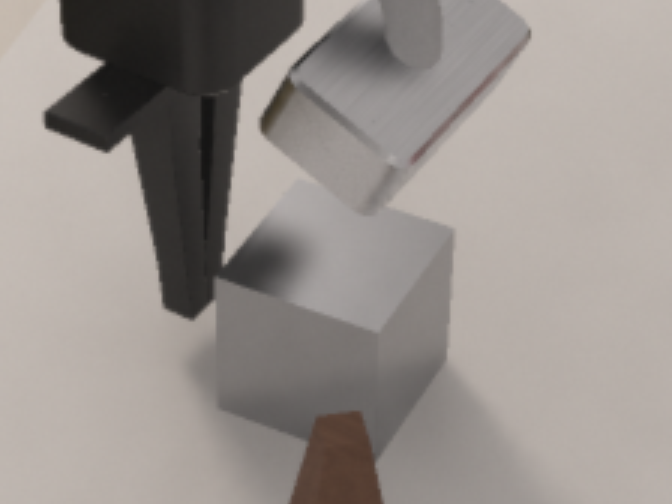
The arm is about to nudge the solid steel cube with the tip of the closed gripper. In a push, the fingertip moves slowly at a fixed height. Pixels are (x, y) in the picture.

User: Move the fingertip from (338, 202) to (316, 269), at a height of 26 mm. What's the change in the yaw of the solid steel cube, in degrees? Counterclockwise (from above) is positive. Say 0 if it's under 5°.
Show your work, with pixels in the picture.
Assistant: In the picture, it goes mostly down.
The center of mass is at (335, 319). Projected to the push's height, it's at (335, 314).
The push's line passes left of the center of mass.
Pushing down, left of the center of mass, turns it counterclockwise.
Answer: 12
